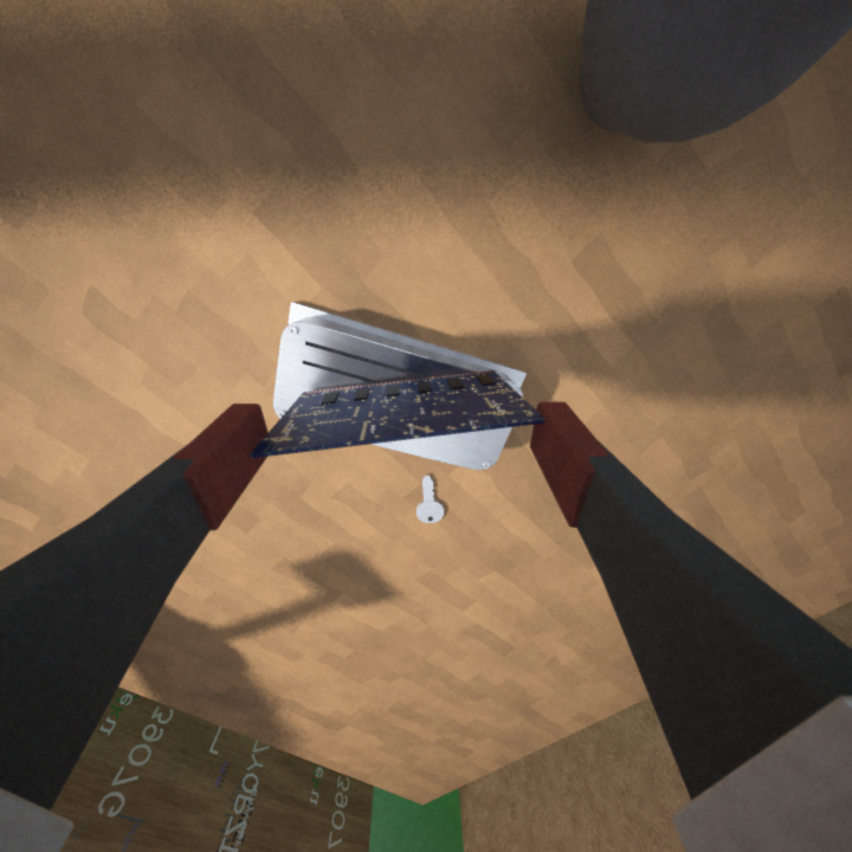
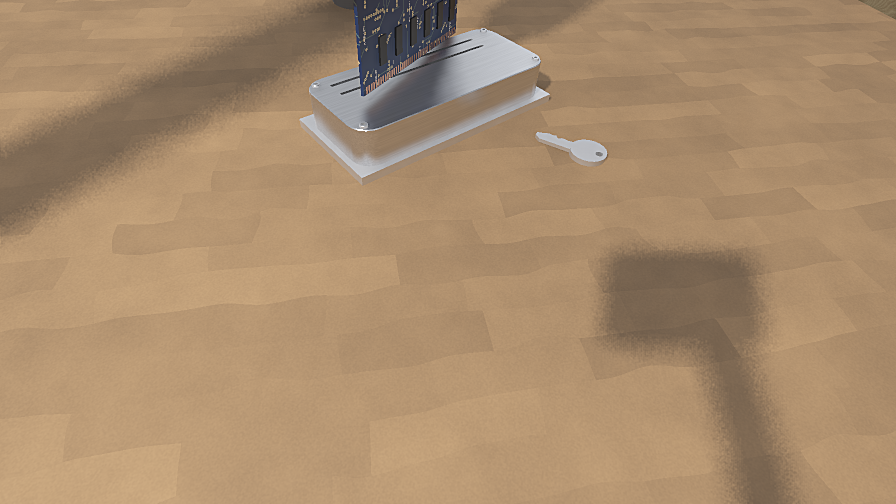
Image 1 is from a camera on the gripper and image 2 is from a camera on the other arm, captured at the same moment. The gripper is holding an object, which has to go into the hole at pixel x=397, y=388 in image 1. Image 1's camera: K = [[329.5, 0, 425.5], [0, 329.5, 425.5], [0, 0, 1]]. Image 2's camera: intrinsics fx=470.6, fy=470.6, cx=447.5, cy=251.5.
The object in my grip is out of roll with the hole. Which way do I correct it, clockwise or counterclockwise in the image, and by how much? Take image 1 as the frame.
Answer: Clockwise, by 22°.

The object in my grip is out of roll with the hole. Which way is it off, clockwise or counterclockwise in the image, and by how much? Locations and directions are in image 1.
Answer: Counterclockwise, by 22°.

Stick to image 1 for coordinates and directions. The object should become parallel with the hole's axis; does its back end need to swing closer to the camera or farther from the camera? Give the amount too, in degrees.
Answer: 1 degree farther

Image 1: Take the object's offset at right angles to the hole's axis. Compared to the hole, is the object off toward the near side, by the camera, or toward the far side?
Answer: Toward the near side, 3.8 mm.

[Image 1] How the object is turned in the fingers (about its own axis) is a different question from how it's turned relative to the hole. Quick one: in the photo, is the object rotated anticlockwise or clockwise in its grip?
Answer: It's rotated anticlockwise in its grip.

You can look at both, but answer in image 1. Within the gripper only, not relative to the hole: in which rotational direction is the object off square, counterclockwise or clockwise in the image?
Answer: Counterclockwise
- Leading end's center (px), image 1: [399, 382]
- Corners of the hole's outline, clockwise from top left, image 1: [307, 361], [481, 409], [479, 412], [306, 365]
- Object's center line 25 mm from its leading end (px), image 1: [399, 398]
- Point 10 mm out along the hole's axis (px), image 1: [396, 394]
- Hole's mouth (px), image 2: [417, 67]
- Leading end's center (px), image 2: [413, 60]
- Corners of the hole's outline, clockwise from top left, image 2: [343, 92], [479, 45], [481, 46], [345, 93]
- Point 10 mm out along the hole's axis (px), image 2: [417, 49]
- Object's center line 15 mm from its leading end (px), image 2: [413, 32]
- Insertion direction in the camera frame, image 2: [-0.05, 0.67, 0.74]
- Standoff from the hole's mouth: 2.1 mm
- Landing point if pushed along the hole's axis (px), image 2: [413, 64]
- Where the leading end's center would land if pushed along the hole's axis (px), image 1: [399, 381]

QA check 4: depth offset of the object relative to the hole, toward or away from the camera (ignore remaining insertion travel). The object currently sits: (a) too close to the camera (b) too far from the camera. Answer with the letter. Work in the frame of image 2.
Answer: b
